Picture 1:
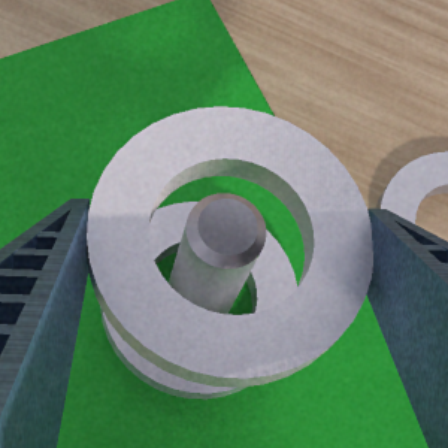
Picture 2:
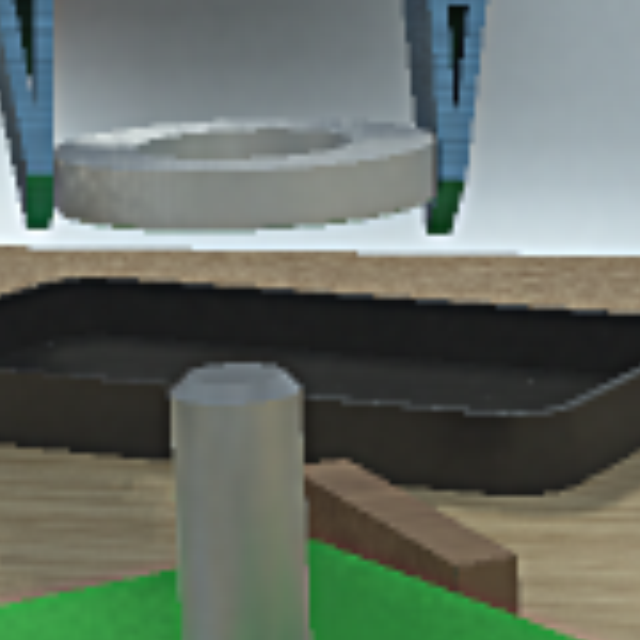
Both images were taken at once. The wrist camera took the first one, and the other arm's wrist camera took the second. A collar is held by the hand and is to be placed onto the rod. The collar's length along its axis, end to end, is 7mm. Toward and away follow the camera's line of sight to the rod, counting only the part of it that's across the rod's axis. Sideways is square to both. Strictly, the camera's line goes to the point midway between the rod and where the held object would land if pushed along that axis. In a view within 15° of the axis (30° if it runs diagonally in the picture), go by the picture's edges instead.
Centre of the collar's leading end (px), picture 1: (225, 248)
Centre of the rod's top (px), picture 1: (227, 226)
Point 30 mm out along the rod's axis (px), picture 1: (256, 156)
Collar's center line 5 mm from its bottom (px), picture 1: (230, 237)
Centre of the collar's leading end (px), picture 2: (245, 200)
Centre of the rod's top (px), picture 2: (234, 373)
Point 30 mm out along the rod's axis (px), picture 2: (222, 116)
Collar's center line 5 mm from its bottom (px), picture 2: (243, 158)
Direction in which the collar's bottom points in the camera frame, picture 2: [0.03, 0.97, 0.23]
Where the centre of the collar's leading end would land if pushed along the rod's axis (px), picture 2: (252, 352)
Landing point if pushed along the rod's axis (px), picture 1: (210, 283)
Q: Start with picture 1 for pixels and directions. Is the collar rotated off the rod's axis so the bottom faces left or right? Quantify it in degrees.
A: 0°
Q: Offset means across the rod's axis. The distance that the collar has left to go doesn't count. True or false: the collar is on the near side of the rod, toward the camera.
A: True
